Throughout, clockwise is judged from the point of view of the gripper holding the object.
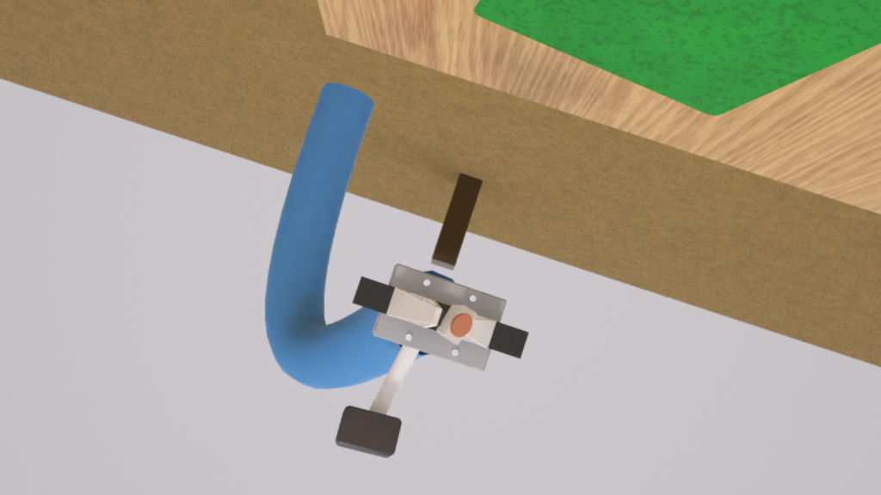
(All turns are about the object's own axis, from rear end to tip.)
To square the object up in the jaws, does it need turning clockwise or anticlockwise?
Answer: clockwise
